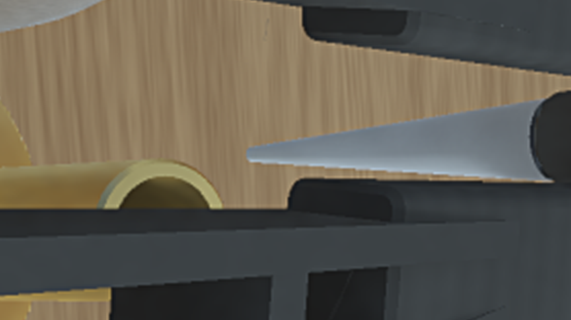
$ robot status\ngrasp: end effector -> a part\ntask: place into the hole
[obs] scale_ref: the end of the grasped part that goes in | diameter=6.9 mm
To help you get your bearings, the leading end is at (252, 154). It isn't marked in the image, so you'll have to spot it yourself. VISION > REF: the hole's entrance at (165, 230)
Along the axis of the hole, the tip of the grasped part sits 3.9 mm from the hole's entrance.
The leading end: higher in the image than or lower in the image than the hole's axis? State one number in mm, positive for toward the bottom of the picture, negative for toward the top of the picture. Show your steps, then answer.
Leading end at (252, 154), hole at (165, 230)
Gap along the axis ≈ 3.9 mm
Pushed straight in, it lands at (223, 155)
Its miss has a component of 72.0 px toward the top of the picture
Scale that way ≈ 11.18 px/mm
Offset = 72.0 / 11.18 = 6.4 mm
Answer: -6.4

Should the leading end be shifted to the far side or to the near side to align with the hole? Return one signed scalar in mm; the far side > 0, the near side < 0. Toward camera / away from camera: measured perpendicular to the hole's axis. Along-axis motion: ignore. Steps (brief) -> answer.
Leading end at (252, 154), hole at (165, 230)
Gap along the axis ≈ 3.9 mm
Pushed straight in, it lands at (223, 155)
Its miss has a component of 60.8 px to the far side
Scale that way ≈ 10.2 px/mm
Offset = 60.8 / 10.2 = 6.0 mm
Answer: -6.0

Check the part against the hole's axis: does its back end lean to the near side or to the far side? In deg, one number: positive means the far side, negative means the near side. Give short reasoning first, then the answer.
If it were straight, the part would be seen about 38° from end-on
It's seen about 43° from end-on
Its back end leans 43 - 38 = 5° to the far side, so its leading end points to the near side
Answer: 5
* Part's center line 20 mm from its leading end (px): (429, 145)
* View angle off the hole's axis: 35°
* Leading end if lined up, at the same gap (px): (194, 229)
